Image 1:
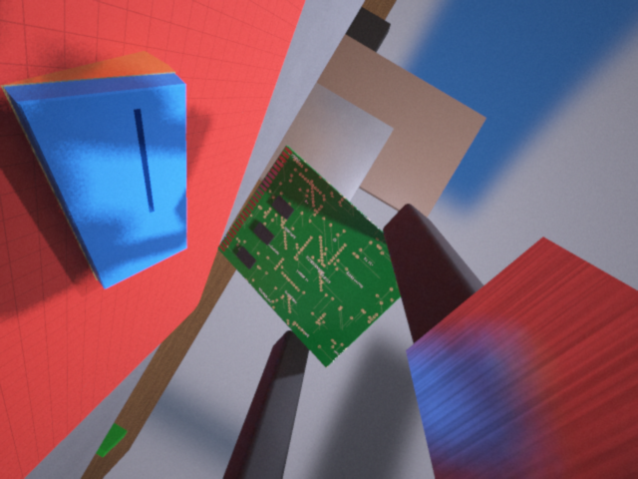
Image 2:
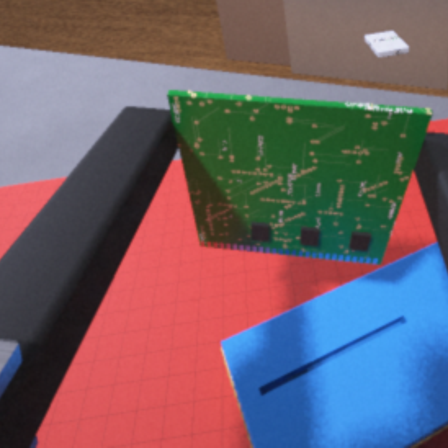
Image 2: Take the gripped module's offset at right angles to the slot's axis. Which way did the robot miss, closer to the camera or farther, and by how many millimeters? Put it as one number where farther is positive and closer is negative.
+11.3 mm
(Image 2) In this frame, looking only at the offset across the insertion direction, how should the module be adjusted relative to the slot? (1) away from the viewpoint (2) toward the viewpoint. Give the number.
2
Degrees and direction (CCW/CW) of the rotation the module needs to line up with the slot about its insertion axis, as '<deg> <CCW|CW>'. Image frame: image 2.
29 CCW
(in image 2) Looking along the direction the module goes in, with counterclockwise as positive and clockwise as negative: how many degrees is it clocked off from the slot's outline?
-29°
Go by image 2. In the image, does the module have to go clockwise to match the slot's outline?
No.
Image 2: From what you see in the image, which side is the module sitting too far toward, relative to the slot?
The left
